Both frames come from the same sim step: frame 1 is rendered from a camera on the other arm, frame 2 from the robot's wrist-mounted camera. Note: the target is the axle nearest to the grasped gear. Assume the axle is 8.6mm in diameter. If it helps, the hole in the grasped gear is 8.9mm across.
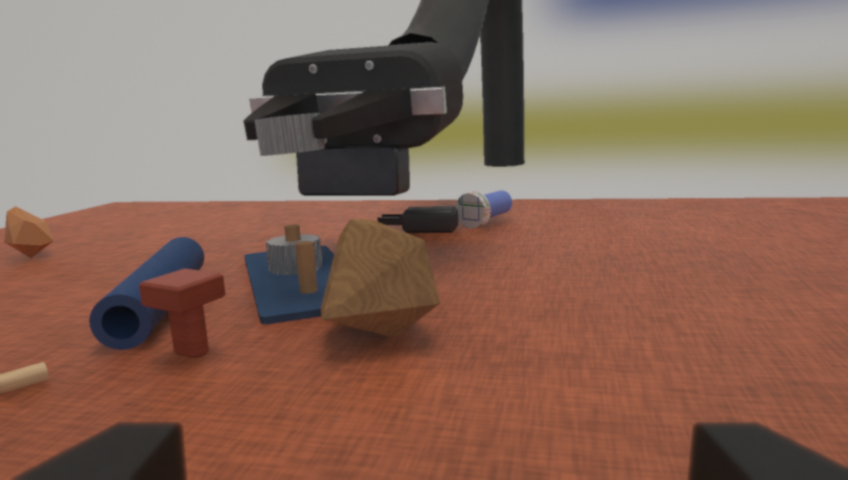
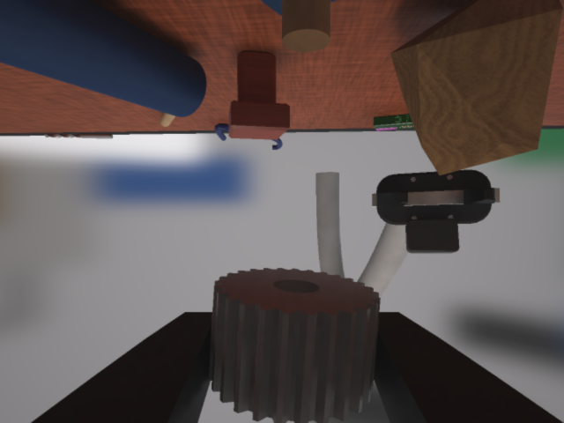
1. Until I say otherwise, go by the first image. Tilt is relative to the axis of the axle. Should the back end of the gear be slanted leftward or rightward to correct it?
It should be slanted rightward.

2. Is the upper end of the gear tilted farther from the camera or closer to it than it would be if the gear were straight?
farther

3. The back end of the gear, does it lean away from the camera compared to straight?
Yes

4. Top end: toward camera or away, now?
away

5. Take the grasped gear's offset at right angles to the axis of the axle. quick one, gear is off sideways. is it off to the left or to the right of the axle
to the left
